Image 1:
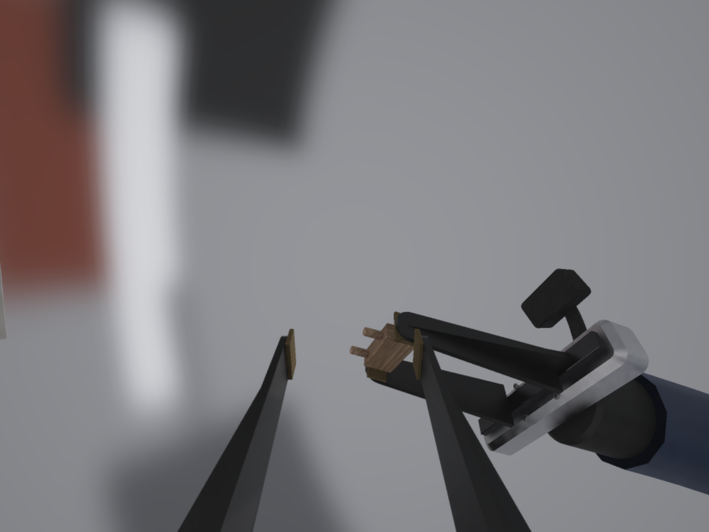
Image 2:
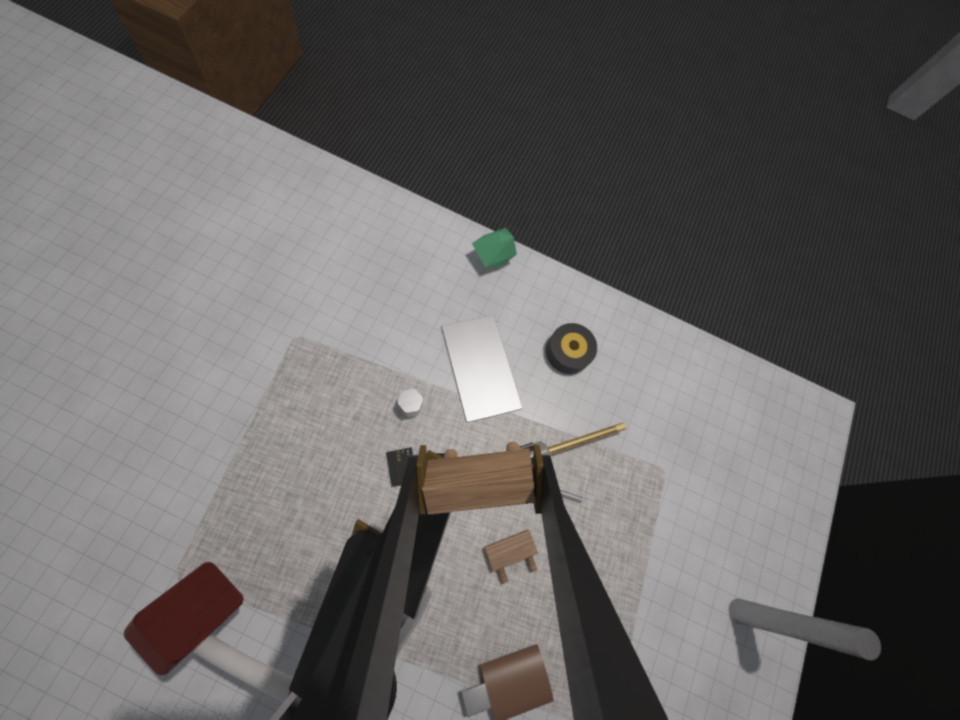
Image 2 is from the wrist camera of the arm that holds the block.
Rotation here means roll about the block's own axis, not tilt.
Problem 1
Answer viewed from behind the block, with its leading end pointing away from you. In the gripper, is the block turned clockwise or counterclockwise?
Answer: Counterclockwise
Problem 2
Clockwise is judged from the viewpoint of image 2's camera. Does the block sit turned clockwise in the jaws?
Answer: No
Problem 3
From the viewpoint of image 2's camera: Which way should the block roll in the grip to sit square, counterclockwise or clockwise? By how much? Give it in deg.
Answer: Clockwise, 9°
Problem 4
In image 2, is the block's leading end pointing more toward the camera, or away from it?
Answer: Away
